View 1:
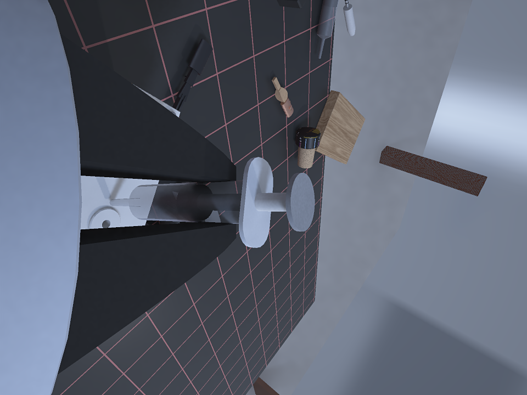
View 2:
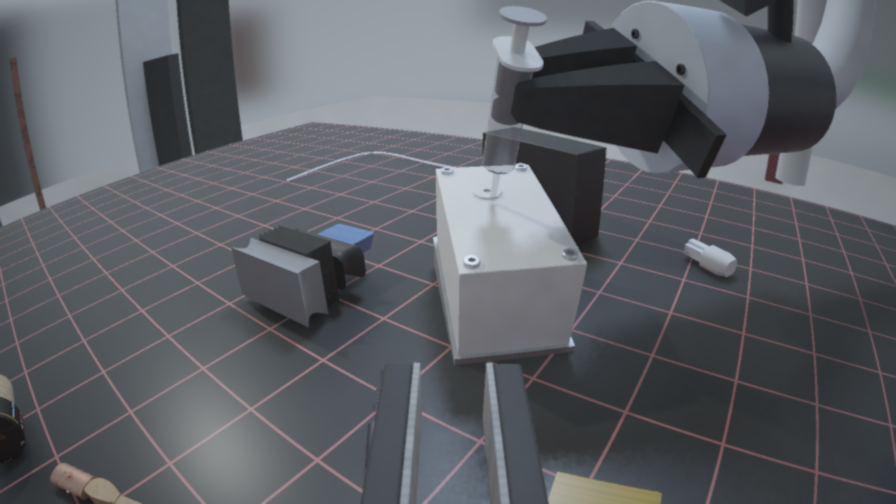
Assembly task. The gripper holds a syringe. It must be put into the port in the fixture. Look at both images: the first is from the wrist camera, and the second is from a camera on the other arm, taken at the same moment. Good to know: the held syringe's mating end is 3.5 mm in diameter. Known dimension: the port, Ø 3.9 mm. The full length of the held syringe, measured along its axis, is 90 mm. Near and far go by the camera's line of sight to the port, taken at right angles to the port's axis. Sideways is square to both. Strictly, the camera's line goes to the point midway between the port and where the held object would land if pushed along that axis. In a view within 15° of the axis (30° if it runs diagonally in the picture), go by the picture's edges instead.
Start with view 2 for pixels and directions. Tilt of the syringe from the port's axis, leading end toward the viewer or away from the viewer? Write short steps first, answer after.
If it were straight, the syringe would be seen about 61° from end-on
It's seen about 49° from end-on
Its tail end leans 61 - 49 = 12° toward the viewer, so its leading end points away from the viewer
=> Away
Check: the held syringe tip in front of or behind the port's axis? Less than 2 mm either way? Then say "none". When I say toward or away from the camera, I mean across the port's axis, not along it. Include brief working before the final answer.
View 2: leading end at (492, 199), port at (487, 190)
View 1: leading end at (112, 202), port at (106, 224)
Let g be the gap along the axis, d the offset away from view 2's camera, and s the offset to the right in view 2
s ≈ 2.7 mm
In view 2 it looks -4.0 mm out along the axis: 0.88 g + 0.47 d = -4.0
In view 1 it looks -9.3 mm across the axis (down is positive): 1.0 d + 0.05 s = -9.3
Solving: g = 0.5 mm, d = -9.4 mm
=> In front
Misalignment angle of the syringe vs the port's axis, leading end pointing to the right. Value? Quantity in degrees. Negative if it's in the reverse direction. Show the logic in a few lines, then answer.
Leading end at (492, 199)
50 mm back along its center line: (508, 106)
If it were straight, that would be at (497, 95)
The difference has a component of 11.2 px to the right
At about 2.46 px/mm, that's 11.2 / 2.46 = 4.6 mm
Its tail end leans asin(4.6 / 50) = 5° that way, so its leading end points to the left
=> -5
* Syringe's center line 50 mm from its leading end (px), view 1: (199, 202)
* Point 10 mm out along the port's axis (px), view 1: (120, 230)
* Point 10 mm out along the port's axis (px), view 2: (487, 171)
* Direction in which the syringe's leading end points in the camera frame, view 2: [-0.07, 0.66, 0.75]
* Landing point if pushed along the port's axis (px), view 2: (492, 200)
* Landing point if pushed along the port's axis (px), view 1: (111, 202)
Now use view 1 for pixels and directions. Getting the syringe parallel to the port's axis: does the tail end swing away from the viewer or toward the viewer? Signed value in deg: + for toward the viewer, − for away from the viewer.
-5
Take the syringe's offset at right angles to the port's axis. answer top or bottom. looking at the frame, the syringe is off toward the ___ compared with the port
top
